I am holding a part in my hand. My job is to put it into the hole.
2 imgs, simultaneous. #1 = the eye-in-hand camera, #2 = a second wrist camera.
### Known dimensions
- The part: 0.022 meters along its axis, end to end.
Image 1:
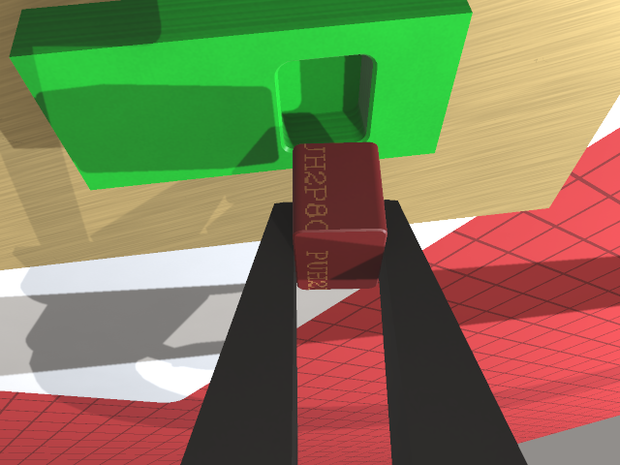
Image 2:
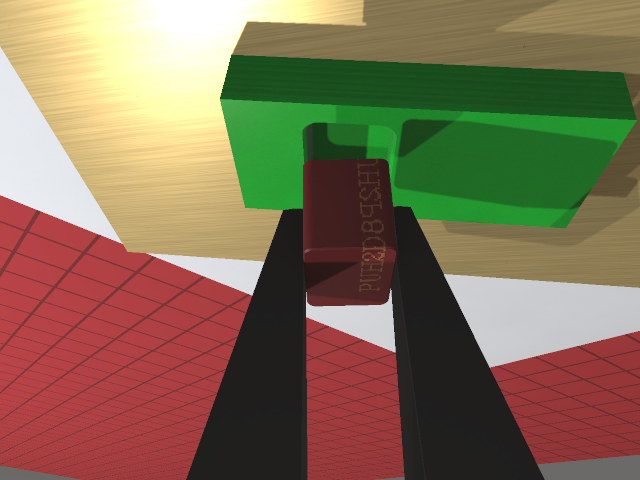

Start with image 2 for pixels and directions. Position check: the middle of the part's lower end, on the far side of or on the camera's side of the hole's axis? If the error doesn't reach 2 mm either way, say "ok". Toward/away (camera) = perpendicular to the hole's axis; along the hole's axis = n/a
camera's side
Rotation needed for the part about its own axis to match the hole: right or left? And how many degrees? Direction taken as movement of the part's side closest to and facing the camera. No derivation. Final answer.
0 deg
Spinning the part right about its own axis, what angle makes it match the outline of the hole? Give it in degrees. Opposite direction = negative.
0
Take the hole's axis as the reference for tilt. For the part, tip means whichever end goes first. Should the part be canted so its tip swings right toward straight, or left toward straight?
Right
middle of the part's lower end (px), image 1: (334, 178)
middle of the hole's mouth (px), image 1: (325, 108)
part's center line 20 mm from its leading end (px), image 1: (338, 254)
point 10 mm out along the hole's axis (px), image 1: (332, 140)
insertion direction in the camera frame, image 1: [-0.12, -0.84, 0.53]
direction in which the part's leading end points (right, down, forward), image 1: [-0.01, -0.85, 0.53]
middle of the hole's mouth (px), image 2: (348, 164)
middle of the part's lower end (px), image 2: (344, 194)
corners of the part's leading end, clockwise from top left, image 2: (302, 159), (389, 156), (380, 224), (307, 225)
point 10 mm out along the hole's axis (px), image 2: (345, 196)
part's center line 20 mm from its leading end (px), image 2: (348, 271)
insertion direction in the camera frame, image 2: [0.09, -0.85, 0.52]
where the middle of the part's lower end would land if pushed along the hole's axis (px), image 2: (349, 145)
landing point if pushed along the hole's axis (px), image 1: (325, 131)
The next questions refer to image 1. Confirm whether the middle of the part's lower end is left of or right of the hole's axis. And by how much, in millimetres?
left, 1.1 mm
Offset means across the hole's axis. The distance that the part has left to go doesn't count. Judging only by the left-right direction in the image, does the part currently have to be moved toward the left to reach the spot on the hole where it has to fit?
No
